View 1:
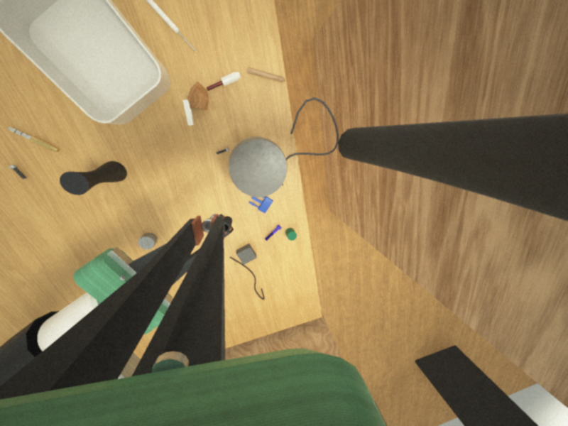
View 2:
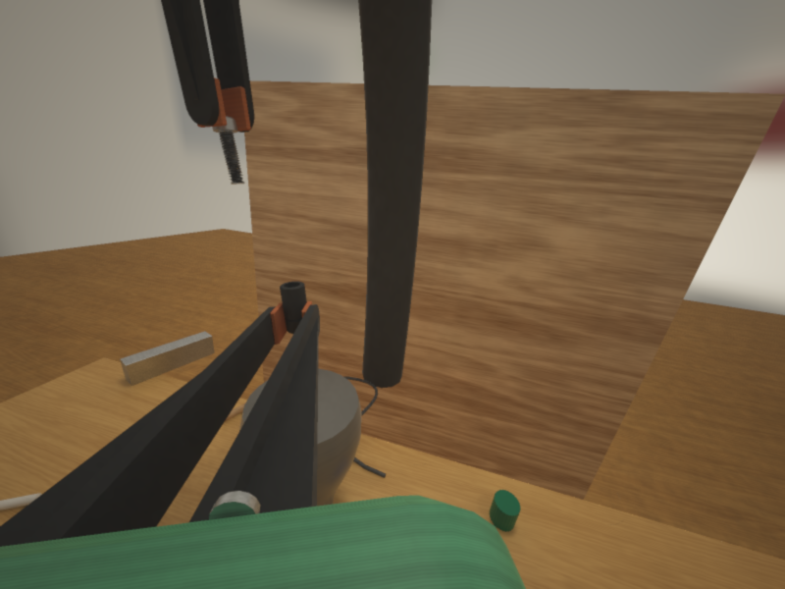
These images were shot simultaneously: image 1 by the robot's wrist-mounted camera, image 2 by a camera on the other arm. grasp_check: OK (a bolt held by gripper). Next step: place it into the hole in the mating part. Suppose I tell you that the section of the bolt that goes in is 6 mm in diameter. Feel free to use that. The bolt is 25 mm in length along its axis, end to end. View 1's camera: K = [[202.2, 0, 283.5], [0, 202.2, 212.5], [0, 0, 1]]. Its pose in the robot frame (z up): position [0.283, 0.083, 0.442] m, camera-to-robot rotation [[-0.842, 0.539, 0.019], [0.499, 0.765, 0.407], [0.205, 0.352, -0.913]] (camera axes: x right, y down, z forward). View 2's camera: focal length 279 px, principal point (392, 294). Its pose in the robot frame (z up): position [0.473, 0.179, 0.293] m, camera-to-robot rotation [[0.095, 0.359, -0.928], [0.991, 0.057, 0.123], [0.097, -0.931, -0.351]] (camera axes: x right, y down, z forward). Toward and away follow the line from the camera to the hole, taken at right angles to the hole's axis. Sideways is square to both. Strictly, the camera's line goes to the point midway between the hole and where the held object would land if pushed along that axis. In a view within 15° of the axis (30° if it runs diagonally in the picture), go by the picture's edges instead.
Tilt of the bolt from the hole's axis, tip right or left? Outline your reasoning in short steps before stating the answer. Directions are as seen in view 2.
Tip at (237, 184)
20 mm back along its center line: (226, 133)
If it were straight, that would be at (227, 132)
The difference has a component of 2.0 px left
At about 2.7 px/mm, that's 2.0 / 2.7 = 0.7 mm
Its back end leans asin(0.7 / 20) = 2° that way, so its tip points right
Final answer: right
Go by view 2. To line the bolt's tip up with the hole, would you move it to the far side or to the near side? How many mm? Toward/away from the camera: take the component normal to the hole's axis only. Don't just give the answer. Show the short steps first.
View 2: tip at (237, 184), hole at (292, 284)
View 1: tip at (215, 217), hole at (224, 227)
Let g be the gap along the axis, d the offset away from view 2's camera, and s the offset to the right in view 2
s ≈ -15.4 mm
In view 2 it looks 47.5 mm out along the axis: 0.95 g + 0.31 d + 0.02 s = 47.5
In view 1 it looks -5.5 mm out along the axis: 0.36 g - 0.9 d + 0.26 s = -5.5
Solving: g = 44.0 mm, d = 19.3 mm
Final answer: 19.3 mm to the near side
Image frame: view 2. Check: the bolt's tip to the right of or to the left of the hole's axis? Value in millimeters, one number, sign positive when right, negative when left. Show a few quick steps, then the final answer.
Tip at (237, 184), hole at (292, 284)
Gap along the axis ≈ 44.0 mm
Pushed straight in, it lands at (256, 277)
Its miss has a component of 34.2 px left
Scale that way ≈ 2.23 px/mm
Offset = 34.2 / 2.23 = 15.3 mm
Final answer: -15.3
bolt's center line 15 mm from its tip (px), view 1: (211, 222)
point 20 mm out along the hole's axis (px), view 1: (222, 235)
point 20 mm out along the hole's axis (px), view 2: (285, 242)
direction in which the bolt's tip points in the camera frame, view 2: [0.05, 0.93, 0.35]
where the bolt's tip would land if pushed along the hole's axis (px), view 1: (223, 204)
